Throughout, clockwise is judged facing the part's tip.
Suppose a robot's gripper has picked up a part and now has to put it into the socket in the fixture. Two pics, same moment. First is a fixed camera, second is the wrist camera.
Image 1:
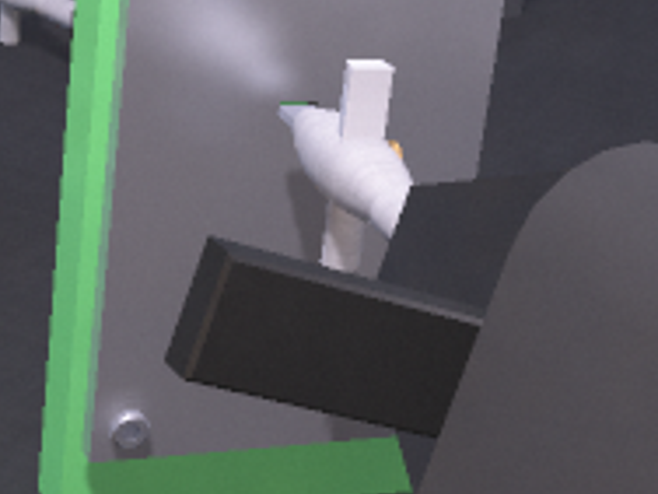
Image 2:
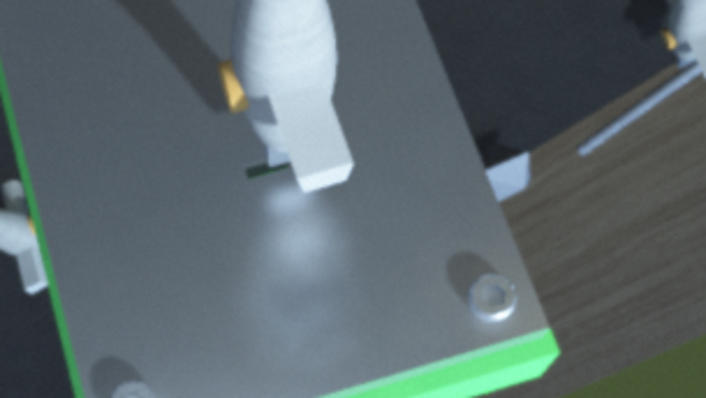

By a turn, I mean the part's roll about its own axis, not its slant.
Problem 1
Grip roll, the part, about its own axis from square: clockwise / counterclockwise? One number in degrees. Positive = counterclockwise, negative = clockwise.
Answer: -17
